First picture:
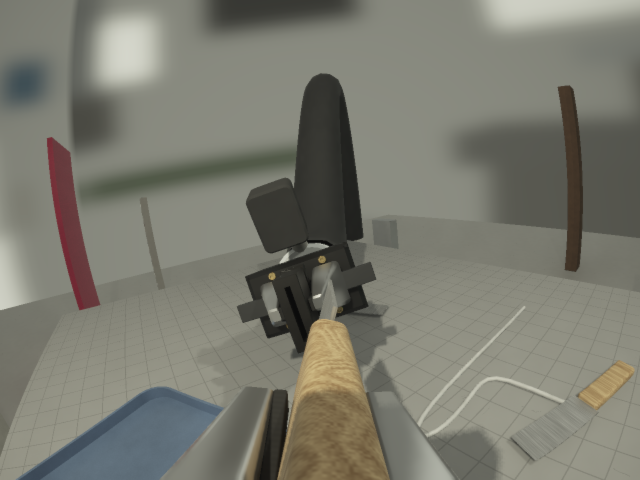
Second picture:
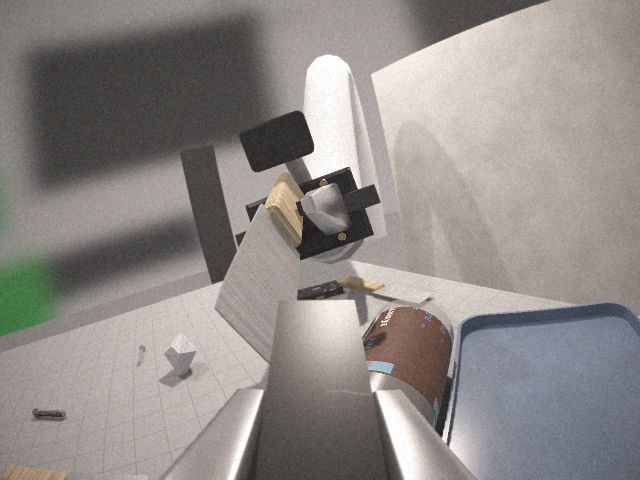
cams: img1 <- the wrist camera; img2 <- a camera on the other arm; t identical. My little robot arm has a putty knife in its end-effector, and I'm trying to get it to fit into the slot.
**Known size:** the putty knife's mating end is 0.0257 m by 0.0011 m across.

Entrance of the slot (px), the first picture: [296, 314]
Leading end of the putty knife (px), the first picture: [322, 306]
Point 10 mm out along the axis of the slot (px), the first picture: [294, 319]
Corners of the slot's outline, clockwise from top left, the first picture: [284, 287], [289, 285], [309, 340], [303, 342]
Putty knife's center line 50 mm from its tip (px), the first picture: [322, 339]
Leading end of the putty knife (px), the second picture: [254, 348]
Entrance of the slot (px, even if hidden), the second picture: [316, 375]
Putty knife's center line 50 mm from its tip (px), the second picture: [276, 246]
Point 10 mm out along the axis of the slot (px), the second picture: [316, 341]
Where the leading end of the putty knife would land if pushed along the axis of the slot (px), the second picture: [249, 370]
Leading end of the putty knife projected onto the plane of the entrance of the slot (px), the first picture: [322, 303]
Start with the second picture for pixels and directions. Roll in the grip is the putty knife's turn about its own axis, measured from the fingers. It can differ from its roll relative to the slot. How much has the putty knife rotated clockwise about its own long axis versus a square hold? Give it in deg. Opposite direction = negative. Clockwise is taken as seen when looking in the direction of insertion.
+12
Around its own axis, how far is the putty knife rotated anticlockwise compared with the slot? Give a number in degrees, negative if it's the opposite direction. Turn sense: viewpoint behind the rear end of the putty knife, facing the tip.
-33
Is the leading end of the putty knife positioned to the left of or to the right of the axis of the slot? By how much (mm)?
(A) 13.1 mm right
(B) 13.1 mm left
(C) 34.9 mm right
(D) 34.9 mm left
B
